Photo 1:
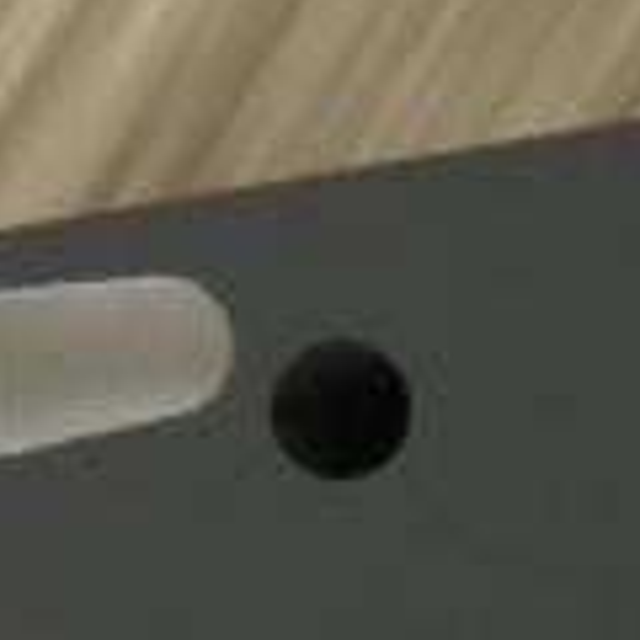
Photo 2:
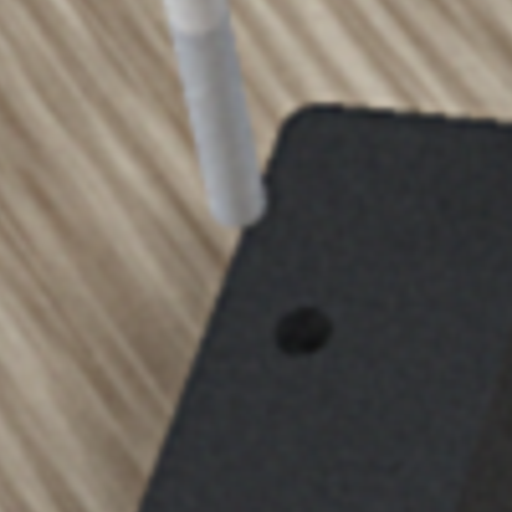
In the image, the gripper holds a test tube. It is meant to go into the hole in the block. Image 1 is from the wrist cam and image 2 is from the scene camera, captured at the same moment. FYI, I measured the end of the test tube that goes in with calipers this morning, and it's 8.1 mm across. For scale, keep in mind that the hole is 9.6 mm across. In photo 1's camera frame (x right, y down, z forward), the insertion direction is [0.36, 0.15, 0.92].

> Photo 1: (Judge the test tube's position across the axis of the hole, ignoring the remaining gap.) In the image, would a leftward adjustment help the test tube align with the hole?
No
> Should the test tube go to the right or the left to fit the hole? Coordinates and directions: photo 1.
It should go to the right.
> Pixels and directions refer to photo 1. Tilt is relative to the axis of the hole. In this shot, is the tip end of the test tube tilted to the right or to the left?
It's tilted to the right.
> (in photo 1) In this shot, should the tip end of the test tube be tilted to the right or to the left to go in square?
It should be tilted to the left.
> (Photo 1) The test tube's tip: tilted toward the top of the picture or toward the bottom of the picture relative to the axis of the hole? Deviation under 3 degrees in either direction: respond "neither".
Up
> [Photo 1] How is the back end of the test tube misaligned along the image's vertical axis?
Tilted down
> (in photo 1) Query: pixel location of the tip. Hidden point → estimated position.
(168, 345)
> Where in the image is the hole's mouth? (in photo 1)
(340, 409)
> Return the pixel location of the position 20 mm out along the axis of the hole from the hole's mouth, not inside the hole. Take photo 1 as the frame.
(279, 378)
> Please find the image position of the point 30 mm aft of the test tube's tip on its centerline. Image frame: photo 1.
(18, 369)
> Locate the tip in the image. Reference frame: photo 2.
(238, 206)
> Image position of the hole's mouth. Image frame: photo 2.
(302, 331)
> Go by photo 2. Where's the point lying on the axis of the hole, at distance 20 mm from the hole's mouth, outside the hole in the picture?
(273, 256)
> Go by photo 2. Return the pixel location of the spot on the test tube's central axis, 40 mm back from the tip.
(205, 44)
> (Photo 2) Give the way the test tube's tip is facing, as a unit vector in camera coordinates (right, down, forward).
[0.08, 0.48, 0.88]
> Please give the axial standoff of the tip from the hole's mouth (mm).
36.4 mm
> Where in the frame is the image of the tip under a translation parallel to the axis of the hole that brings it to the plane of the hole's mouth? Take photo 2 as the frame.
(293, 347)
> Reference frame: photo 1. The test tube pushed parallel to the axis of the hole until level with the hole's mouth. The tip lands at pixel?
(294, 406)
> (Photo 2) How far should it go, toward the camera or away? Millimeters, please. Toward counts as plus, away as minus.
-2.1 mm
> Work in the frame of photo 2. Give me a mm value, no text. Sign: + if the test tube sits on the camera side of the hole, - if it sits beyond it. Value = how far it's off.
2.1
